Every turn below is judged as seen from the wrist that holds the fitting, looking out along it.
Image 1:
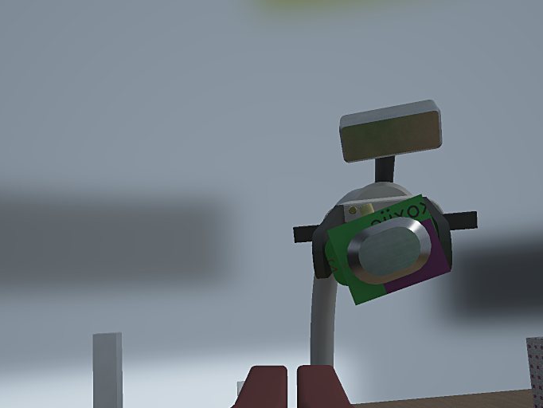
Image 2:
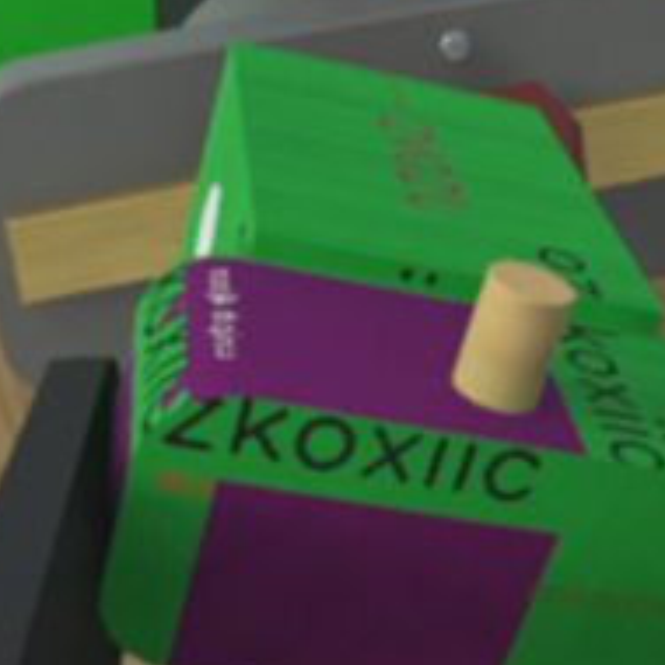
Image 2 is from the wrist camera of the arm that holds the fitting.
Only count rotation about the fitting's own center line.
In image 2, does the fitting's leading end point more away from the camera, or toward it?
Away

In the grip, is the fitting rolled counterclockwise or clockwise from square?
Clockwise

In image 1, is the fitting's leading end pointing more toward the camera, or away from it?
Toward
